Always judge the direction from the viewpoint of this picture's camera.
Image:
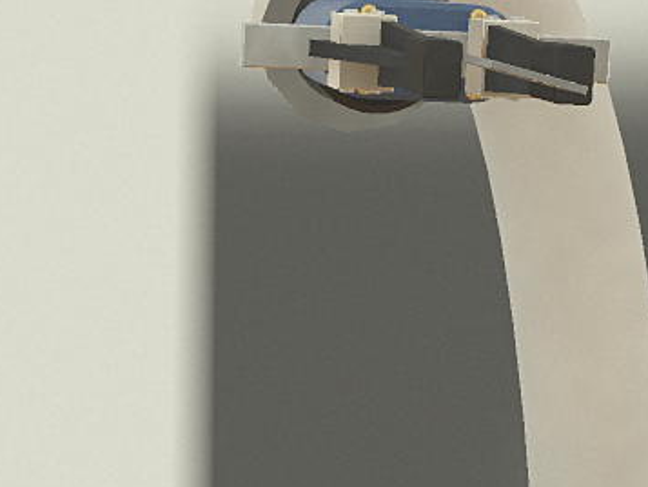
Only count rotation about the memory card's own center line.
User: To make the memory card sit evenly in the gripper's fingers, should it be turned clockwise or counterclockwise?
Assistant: counterclockwise
